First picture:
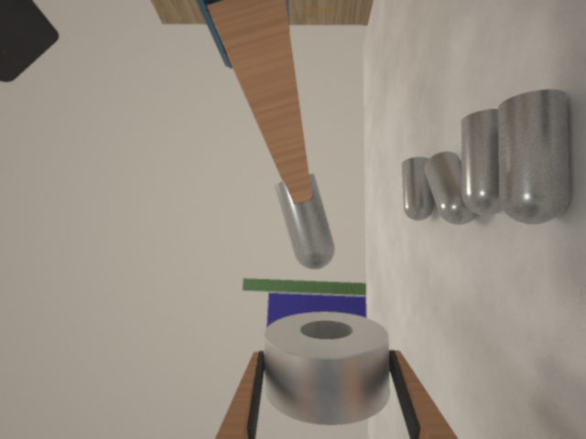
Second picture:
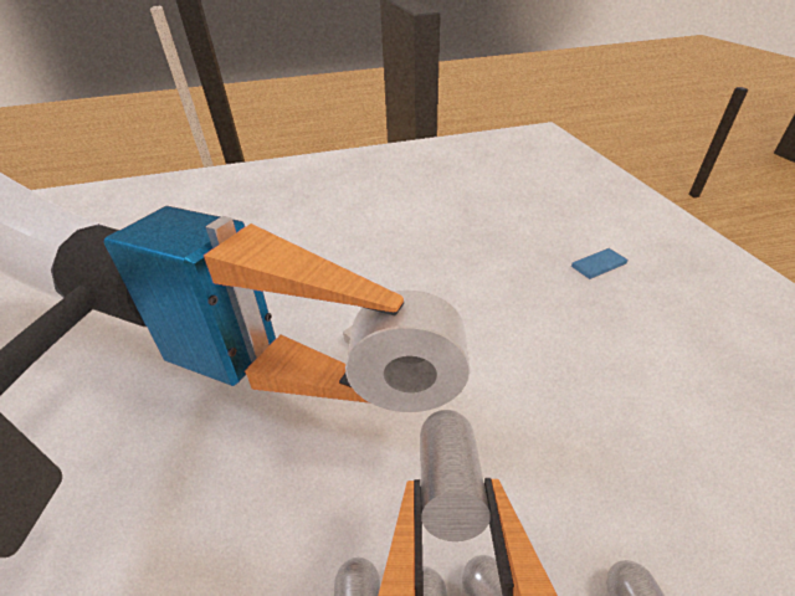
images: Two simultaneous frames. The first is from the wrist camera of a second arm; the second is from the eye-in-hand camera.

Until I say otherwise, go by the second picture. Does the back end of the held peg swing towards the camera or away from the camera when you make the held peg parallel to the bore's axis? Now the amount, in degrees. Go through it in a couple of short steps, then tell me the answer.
Tip at (445, 420)
30 mm back along its center line: (451, 480)
If it were straight, that would be at (449, 495)
The difference has a component of 12.3 px towards the camera
At about 1.63 px/mm, that's 12.3 / 1.63 = 7.5 mm
Its back end leans asin(7.5 / 30) = 14° that way, so its tip points away from the camera
Answer: away, 14°
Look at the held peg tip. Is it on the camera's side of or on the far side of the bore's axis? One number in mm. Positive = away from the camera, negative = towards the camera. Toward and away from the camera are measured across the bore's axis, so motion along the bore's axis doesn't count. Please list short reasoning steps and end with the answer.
The second picture: tip at (445, 420), bore at (410, 375)
The first picture: tip at (319, 268), bore at (326, 329)
Let g be the gap along the axis, d the offset away from the second picture's camera, and s the offset to the right in the second picture
s ≈ 13.8 mm
In the second picture it looks 16.8 mm out along the axis: 0.74 g + 0.68 d - 0.03 s = 16.8
In the first picture it looks -2.4 mm across the axis (right is positive): 1.0 d - 0.07 s = -2.4
Solving: g = 24.6 mm, d = -1.4 mm
Answer: -1.4
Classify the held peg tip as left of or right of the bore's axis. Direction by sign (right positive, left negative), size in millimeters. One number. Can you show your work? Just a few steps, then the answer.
Tip at (445, 420), bore at (410, 375)
Gap along the axis ≈ 24.7 mm
Pushed straight in, it lands at (442, 372)
Its miss has a component of 32.3 px right
Scale that way ≈ 2.34 px/mm
Offset = 32.3 / 2.34 = 13.8 mm
Answer: 13.8
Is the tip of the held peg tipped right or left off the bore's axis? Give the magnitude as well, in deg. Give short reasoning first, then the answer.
Tip at (445, 420)
30 mm back along its center line: (451, 480)
If it were straight, that would be at (449, 495)
The difference has a component of 1.6 px right
At about 3.1 px/mm, that's 1.6 / 3.1 = 0.5 mm
Its back end leans asin(0.5 / 30) = 1° that way, so its tip points left
Answer: left, 1°
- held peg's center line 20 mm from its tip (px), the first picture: (308, 228)
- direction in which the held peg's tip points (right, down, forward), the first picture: [0.28, 0.96, 0.00]
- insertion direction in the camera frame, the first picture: [0.03, 1.00, 0.03]
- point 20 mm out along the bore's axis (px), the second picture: (409, 412)
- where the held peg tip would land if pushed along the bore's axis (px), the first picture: (321, 319)
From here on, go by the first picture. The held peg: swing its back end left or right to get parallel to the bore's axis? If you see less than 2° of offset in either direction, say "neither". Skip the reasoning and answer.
right
